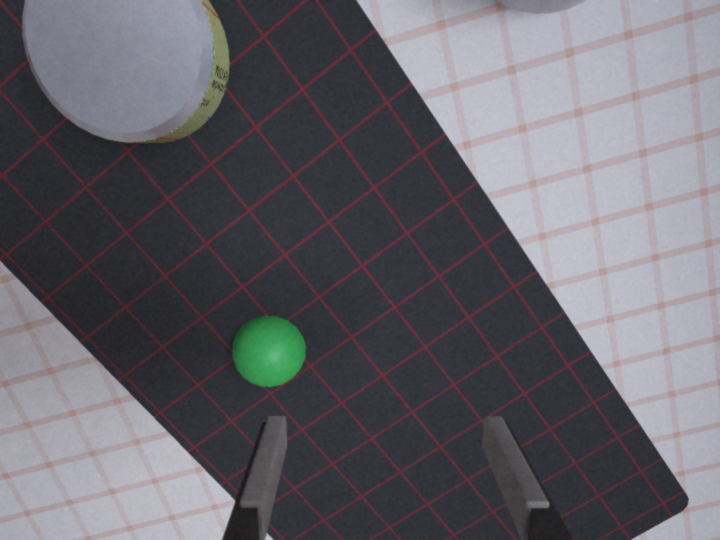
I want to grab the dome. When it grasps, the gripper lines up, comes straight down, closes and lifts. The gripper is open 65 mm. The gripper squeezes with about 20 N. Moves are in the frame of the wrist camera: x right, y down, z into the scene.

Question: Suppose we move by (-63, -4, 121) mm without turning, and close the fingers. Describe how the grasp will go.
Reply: It's held firmly, and lifts cleanly.

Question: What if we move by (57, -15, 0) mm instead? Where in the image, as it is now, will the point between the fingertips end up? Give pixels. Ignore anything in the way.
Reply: (555, 385)

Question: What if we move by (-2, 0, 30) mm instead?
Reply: (375, 405)
